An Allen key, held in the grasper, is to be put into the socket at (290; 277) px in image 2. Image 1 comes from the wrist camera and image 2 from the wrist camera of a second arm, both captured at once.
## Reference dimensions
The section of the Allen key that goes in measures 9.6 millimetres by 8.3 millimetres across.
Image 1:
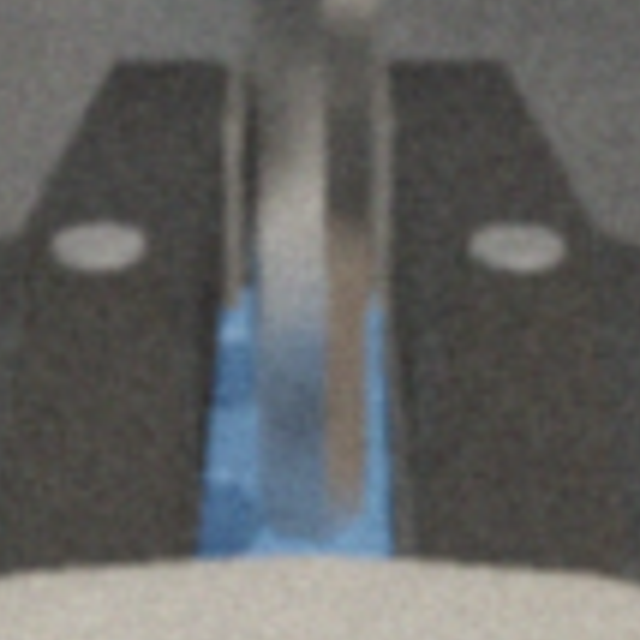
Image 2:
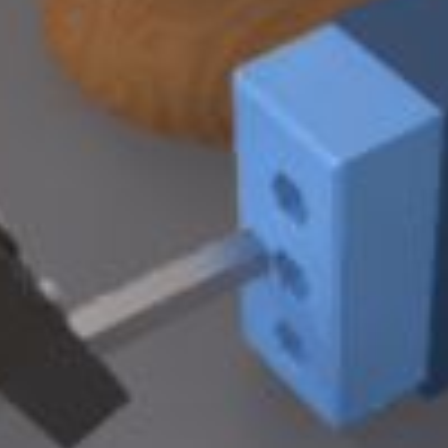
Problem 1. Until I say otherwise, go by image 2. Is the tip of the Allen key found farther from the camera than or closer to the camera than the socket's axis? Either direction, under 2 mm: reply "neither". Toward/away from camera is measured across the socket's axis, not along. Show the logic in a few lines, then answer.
Image 2: tip at [256, 249], socket at [290, 277]
Image 1: tip at [311, 506], socket at [209, 516]
Let g be the gap along the axis, d the offset away from image 2's camera, and s the offset downward in image 2
s ≈ -6.5 mm
In image 2 it looks 2.7 mm out along the axis: 0.91 g + 0.41 d + 0.01 s = 2.7
In image 1 it looks 8.9 mm across the axis (right is positive): 0.72 d - 0.69 s = 8.9
Solving: g = 0.3 mm, d = 6.1 mm
So: farther
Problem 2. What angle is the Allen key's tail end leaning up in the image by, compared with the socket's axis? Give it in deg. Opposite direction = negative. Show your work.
Tip at [256, 249]
30 mm back along its center line: [99, 327]
If it were straight, that would be at [102, 330]
The difference has a component of 4.4 px up in the image
At about 6.33 px/mm, that's 4.4 / 6.33 = 0.7 mm
Its tail end leans asin(0.7 / 30) = 1° that way, so its tip points down in the image
So: 1
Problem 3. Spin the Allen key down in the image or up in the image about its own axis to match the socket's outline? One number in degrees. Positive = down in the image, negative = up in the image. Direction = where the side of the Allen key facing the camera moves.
-16
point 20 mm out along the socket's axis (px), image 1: [190, 362]
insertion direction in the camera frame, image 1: [0.05, 0.74, 0.67]
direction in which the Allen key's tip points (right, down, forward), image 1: [0.02, 0.74, 0.67]
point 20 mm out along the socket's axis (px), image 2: [187, 332]
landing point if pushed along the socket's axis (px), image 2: [258, 249]
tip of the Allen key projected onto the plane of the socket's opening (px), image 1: [312, 508]
